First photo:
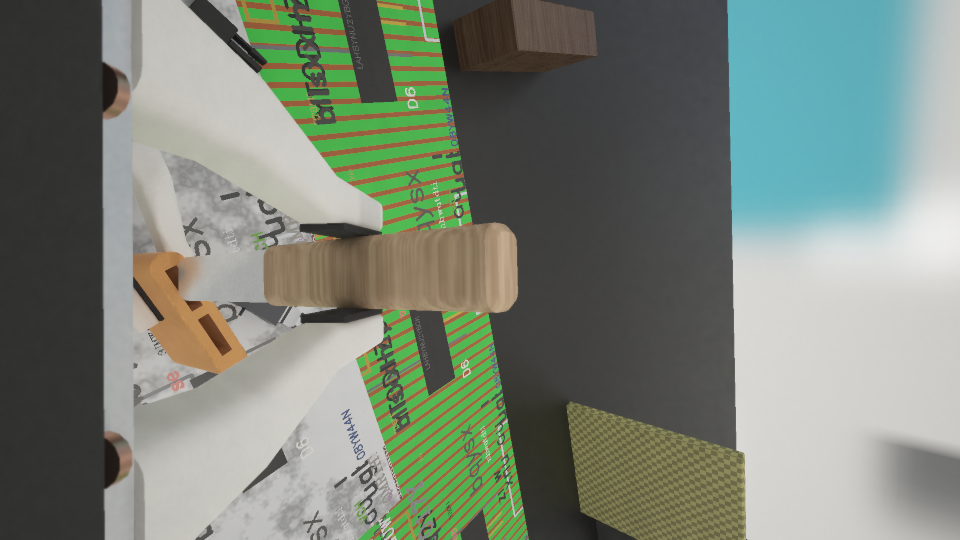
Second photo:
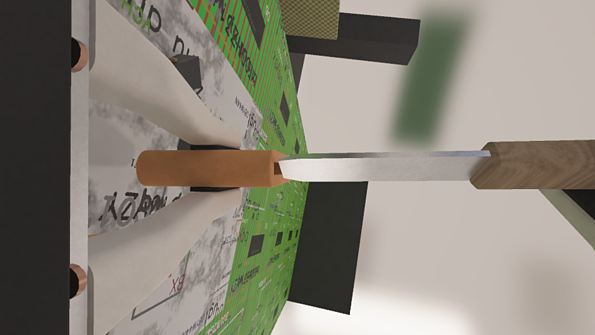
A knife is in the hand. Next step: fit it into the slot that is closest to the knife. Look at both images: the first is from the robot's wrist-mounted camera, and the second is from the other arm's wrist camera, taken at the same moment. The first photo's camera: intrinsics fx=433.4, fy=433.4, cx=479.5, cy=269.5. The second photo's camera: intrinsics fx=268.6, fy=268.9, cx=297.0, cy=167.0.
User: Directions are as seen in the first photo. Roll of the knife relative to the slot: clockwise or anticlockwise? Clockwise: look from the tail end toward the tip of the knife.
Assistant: clockwise
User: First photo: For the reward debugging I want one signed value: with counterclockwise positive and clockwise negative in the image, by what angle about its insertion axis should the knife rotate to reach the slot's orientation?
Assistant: 30.0°
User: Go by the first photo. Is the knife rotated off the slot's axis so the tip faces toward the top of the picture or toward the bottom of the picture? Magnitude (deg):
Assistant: down, 1.2°
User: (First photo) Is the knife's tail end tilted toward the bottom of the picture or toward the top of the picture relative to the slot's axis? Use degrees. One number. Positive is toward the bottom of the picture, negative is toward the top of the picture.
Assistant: -1.2
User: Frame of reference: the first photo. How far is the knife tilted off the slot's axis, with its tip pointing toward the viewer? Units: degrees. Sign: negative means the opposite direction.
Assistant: +0.2
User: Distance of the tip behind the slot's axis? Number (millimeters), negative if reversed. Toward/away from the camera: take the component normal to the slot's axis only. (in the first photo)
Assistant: -2.6
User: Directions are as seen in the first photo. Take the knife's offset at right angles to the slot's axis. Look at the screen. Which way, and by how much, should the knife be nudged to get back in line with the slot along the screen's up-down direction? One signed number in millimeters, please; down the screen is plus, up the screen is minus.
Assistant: +3.9 mm
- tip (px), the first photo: (180, 279)
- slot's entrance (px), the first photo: (184, 288)
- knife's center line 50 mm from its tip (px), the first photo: (243, 276)
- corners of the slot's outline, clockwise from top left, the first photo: (164, 271), (176, 265), (203, 305), (192, 311)
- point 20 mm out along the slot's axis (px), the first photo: (206, 289)
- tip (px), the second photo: (281, 168)
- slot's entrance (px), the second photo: (278, 168)
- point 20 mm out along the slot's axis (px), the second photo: (327, 168)
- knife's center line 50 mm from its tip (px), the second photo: (414, 167)
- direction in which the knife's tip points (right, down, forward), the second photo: [-0.99, 0.01, 0.12]
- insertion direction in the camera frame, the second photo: [-0.99, 0.00, 0.10]
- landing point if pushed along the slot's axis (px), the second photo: (276, 168)
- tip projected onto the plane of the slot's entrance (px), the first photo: (178, 279)
